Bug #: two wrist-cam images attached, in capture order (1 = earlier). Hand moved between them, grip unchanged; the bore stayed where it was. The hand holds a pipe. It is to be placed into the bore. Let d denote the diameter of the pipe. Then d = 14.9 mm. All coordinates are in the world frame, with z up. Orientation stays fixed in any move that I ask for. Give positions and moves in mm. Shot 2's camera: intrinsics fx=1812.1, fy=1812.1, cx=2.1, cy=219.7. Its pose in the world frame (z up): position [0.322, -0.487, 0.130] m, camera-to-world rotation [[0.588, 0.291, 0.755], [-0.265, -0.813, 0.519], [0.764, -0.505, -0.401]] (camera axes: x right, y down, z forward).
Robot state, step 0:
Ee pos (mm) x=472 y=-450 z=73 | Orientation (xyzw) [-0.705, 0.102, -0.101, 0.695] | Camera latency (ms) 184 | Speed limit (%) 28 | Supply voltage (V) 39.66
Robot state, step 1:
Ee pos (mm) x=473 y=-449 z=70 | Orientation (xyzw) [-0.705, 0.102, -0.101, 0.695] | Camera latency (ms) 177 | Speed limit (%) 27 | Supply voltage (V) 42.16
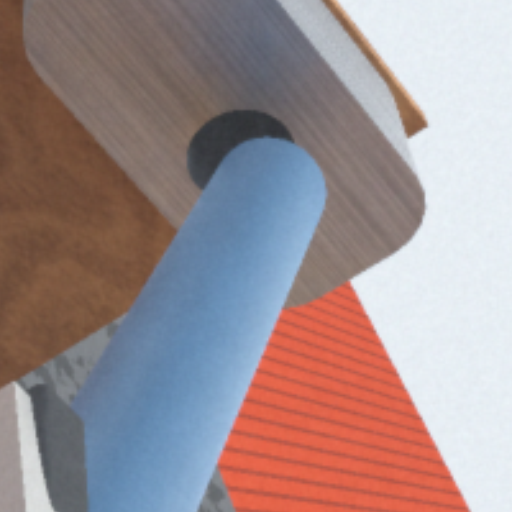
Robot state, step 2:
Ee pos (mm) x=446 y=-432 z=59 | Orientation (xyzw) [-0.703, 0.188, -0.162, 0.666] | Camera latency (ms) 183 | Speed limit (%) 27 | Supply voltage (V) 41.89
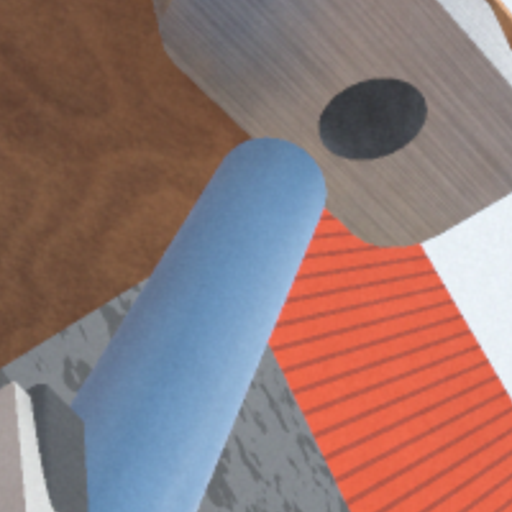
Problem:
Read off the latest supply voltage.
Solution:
41.89 V
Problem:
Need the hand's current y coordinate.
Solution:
-432 mm
